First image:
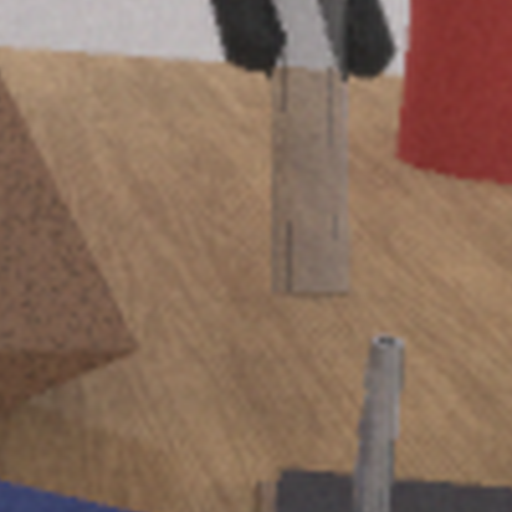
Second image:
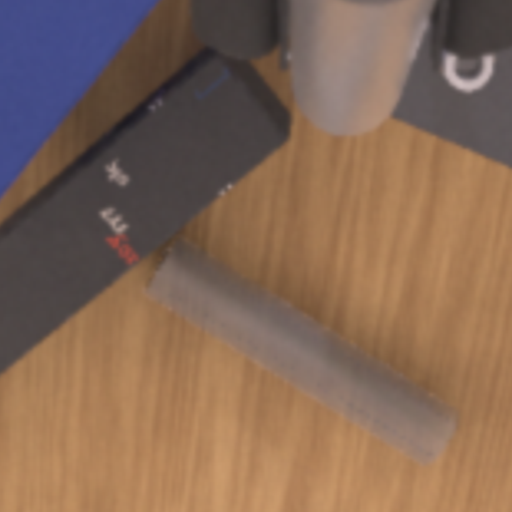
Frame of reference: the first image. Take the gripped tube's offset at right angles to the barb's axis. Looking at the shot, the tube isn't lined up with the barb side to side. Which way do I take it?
Right

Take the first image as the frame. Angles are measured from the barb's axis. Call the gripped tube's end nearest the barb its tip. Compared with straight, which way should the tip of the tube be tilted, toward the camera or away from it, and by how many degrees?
Away from the camera, 20.7°

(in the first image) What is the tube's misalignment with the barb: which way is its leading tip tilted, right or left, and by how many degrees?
Right, 7.1 degrees

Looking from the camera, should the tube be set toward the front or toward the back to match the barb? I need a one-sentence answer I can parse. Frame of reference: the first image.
It should be set toward the back.

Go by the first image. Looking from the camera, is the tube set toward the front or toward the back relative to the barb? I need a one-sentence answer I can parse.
It is set toward the front.
